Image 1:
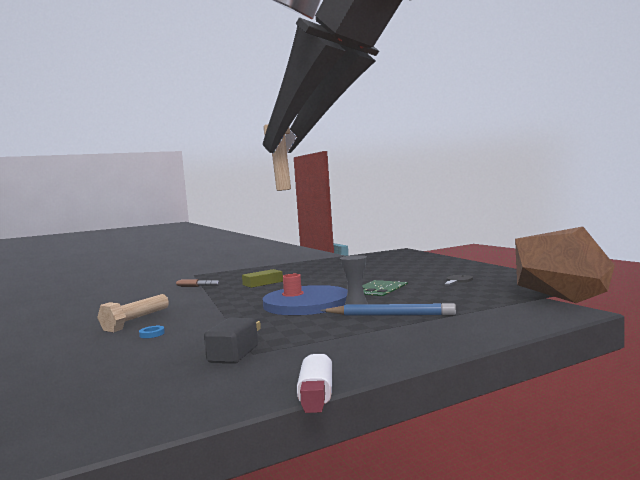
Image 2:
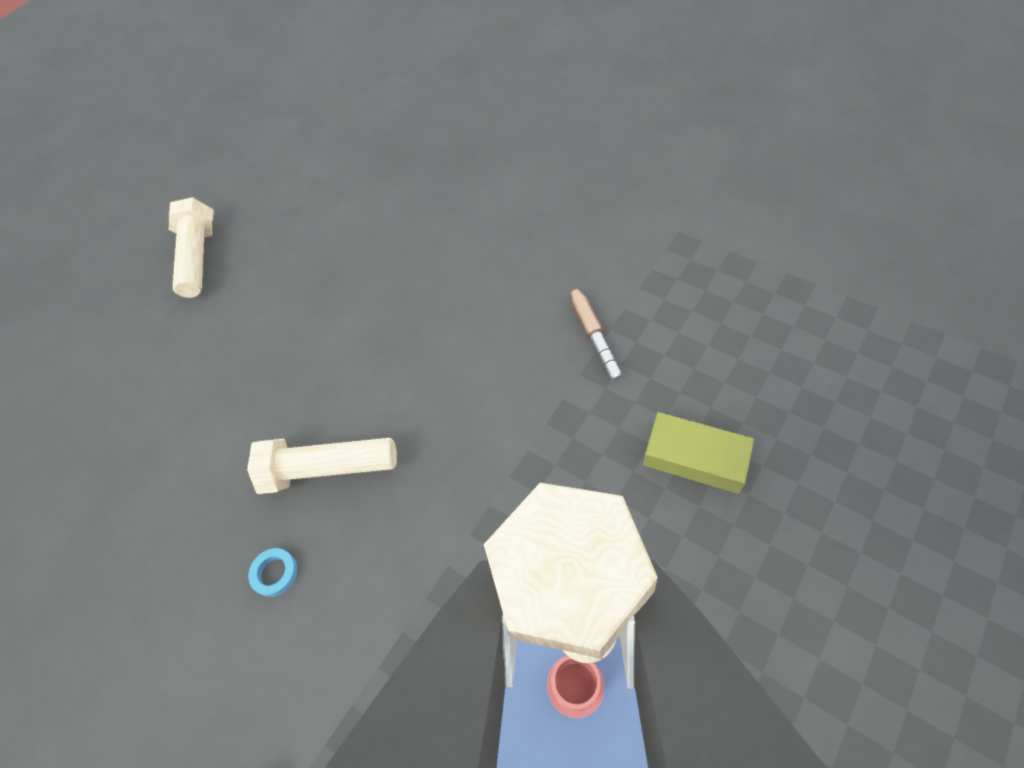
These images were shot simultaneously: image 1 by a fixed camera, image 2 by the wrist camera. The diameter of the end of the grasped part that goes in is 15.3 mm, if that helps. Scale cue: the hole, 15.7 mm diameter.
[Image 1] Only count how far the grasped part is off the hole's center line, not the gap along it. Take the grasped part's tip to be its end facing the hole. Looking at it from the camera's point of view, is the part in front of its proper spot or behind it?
behind
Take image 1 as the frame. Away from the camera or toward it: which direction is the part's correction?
Toward the camera.
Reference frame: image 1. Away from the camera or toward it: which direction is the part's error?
Away from the camera.
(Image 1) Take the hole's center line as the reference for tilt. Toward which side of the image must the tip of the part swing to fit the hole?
Left
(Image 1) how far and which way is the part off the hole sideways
1.1 mm left
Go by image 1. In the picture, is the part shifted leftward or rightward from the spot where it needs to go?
It's shifted leftward.
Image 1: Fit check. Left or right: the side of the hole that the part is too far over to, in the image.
Left
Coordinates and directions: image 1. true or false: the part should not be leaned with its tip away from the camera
true
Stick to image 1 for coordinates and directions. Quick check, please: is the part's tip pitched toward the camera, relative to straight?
No
